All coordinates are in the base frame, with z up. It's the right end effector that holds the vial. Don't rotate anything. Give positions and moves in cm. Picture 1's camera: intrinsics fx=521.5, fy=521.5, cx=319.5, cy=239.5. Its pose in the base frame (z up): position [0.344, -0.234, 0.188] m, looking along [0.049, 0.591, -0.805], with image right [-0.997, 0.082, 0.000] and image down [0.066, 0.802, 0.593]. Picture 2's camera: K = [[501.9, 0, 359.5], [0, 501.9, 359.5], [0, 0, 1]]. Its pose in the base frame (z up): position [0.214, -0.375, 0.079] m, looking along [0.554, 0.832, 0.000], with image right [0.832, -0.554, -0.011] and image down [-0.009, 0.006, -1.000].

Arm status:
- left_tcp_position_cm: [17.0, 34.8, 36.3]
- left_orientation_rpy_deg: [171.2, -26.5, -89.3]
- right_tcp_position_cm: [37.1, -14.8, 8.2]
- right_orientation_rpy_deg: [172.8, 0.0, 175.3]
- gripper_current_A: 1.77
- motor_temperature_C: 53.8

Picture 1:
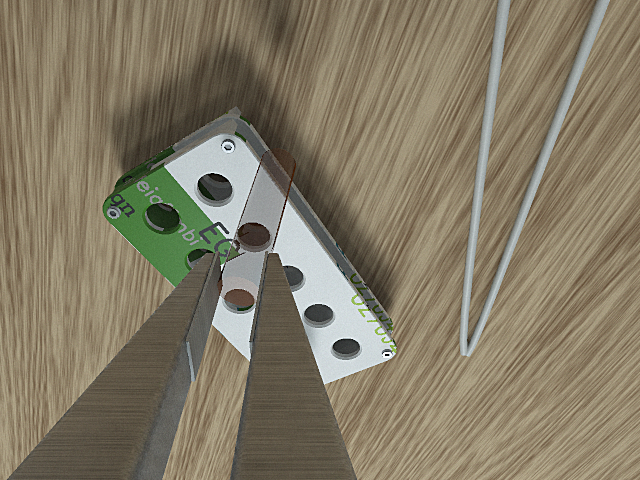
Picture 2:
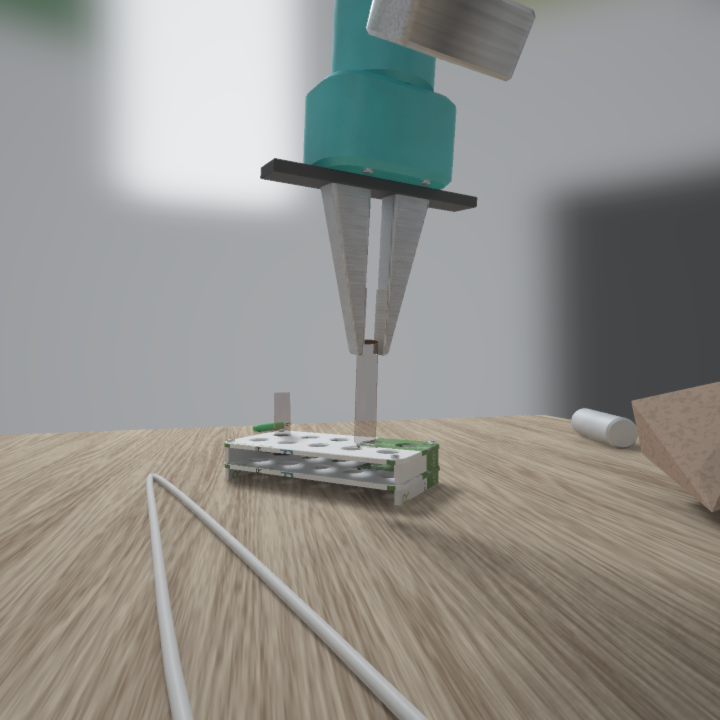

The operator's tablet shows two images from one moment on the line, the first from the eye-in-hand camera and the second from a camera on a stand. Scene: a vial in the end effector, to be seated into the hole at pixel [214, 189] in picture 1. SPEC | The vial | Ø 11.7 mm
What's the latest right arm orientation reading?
[172.8, 0.0, 175.3]
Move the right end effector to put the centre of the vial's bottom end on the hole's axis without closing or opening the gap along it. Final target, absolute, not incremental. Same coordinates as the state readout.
[39.7, -13.4, 8.2]
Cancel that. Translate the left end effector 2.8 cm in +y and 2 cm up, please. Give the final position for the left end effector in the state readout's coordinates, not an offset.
[17.0, 37.6, 38.3]
